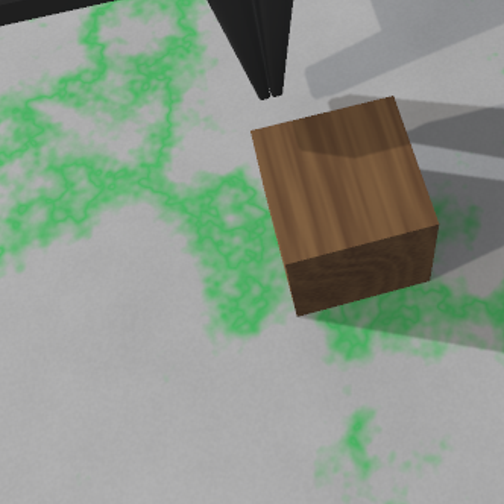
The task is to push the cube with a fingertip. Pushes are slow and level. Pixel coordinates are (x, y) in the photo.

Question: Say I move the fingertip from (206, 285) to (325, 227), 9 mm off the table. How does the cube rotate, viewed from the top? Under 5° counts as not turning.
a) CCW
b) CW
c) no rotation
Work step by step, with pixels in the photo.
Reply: In the photo, it goes mostly right.
The center of mass is at (344, 209). Projected to the push's height, it's at (344, 220).
The push's line passes through the center of mass.
Pushing right, through the center of mass, slides it with almost no turn.
Answer: c
